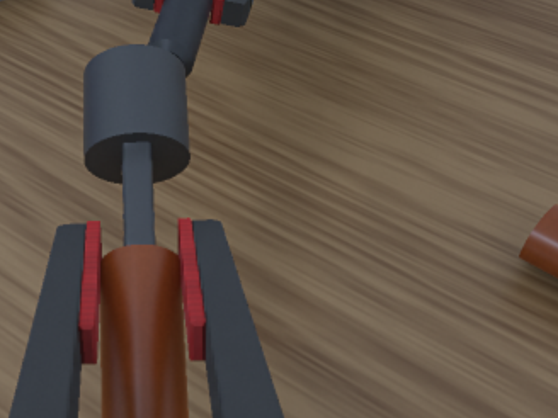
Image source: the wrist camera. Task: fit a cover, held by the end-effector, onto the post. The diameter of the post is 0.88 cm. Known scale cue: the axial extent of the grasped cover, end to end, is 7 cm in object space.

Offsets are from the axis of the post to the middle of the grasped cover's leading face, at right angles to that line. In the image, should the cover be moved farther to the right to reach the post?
Yes
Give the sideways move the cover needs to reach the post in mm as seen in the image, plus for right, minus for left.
+4.7 mm
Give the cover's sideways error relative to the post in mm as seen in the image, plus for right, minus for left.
-4.7 mm
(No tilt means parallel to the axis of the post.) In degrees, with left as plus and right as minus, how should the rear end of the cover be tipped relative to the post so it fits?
+18°
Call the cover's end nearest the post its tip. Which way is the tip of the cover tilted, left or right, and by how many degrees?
Left, 18 degrees
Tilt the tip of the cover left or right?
Right
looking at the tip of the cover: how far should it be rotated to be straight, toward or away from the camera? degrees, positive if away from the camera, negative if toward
+14°
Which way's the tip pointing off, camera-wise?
Toward the camera.
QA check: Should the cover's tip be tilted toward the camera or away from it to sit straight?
The tip should be tilted 14° away from the camera.
